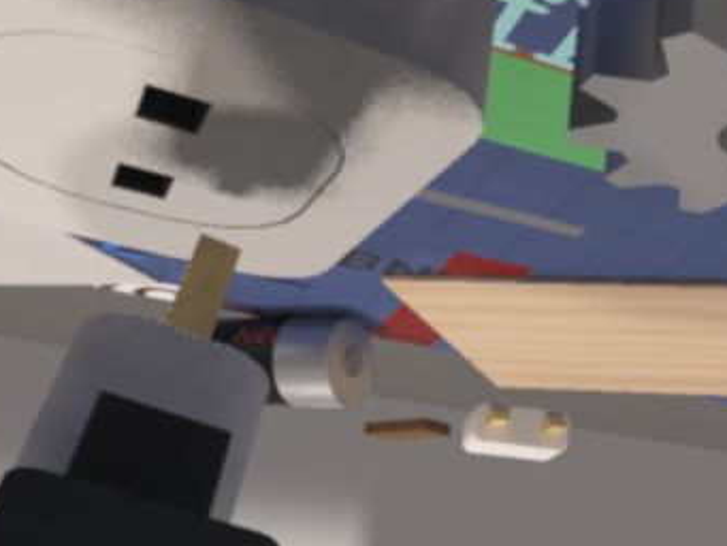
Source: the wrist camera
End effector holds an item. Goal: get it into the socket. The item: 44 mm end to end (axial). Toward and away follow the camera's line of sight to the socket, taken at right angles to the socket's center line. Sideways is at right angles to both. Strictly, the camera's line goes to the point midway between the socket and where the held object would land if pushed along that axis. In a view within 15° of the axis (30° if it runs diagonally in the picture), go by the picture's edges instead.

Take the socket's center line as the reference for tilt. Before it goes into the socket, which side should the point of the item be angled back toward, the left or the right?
It should be angled back toward the left.
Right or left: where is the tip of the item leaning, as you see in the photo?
right
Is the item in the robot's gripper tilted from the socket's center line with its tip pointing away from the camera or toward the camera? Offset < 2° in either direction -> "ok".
away
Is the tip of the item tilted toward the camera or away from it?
away
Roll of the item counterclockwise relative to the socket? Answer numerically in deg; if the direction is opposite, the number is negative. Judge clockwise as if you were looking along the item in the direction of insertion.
1
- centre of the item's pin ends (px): (186, 320)
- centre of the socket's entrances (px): (156, 149)
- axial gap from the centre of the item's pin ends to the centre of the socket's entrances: 18 mm
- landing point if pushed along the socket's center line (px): (213, 166)
